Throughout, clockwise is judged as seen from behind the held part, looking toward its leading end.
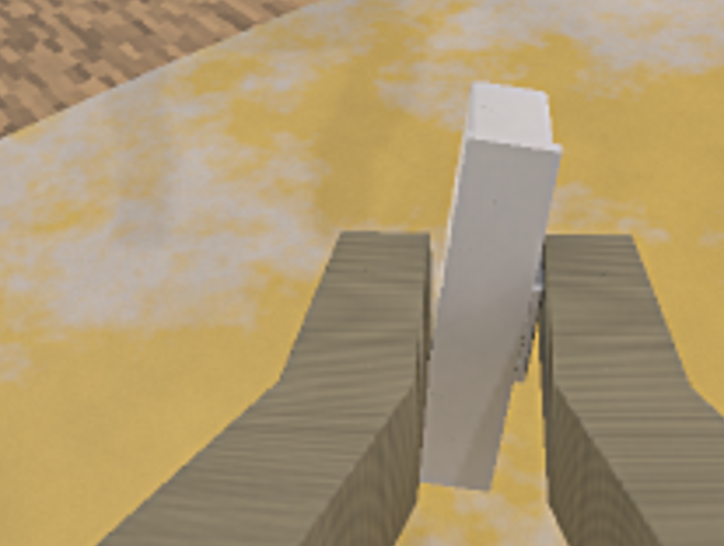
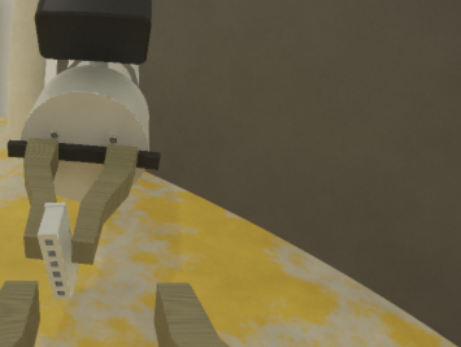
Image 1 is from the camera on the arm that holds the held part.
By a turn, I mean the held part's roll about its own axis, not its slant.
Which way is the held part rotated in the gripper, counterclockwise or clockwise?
clockwise
